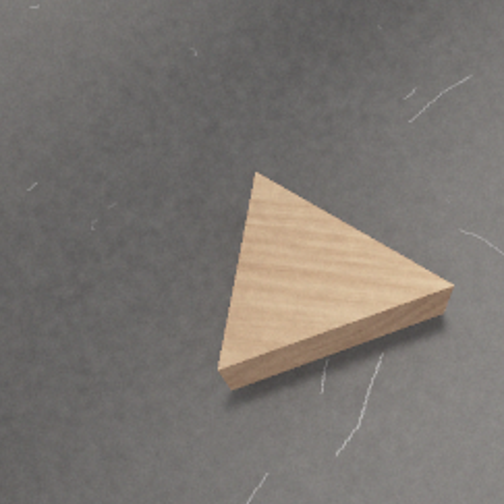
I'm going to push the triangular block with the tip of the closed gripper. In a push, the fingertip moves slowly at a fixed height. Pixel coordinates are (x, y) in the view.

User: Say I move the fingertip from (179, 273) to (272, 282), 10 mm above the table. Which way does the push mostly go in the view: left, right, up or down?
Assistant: right

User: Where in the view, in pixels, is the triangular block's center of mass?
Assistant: (311, 286)

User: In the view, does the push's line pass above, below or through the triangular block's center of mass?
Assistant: Through it

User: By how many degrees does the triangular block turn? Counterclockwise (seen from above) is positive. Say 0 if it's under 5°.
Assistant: 0
